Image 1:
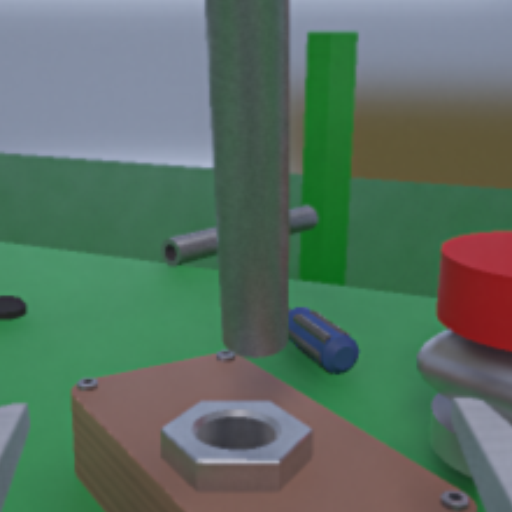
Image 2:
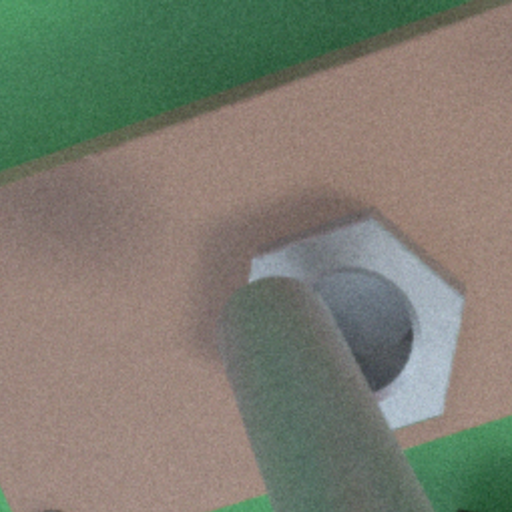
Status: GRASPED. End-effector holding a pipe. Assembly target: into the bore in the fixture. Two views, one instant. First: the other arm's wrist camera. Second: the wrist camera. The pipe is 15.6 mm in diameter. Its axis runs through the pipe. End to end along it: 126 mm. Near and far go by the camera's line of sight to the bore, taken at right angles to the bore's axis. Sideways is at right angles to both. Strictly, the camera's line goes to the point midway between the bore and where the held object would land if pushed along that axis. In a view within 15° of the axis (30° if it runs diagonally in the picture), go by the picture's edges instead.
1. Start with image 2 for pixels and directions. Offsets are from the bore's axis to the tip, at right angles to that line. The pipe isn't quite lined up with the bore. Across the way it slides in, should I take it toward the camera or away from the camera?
away

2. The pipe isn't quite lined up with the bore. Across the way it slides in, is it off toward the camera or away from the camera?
toward
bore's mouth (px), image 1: [236, 428]
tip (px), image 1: [255, 337]
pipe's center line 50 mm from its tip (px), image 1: [250, 135]
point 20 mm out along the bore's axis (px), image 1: [237, 347]
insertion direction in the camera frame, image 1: [0.00, 0.95, 0.30]
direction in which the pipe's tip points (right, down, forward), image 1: [0.05, 0.83, 0.55]
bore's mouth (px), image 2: [349, 338]
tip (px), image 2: [274, 332]
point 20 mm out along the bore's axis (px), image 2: [337, 379]
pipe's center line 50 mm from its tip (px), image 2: [346, 500]
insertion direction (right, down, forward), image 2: [0.02, -0.42, 0.91]
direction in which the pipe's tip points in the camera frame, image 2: [-0.24, -0.49, 0.84]
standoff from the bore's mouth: 19.0 mm
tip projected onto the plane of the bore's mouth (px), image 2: [290, 296]
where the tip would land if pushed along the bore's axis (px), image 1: [254, 411]

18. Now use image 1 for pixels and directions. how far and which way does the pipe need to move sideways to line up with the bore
4.1 mm left

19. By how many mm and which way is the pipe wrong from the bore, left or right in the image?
4.1 mm right
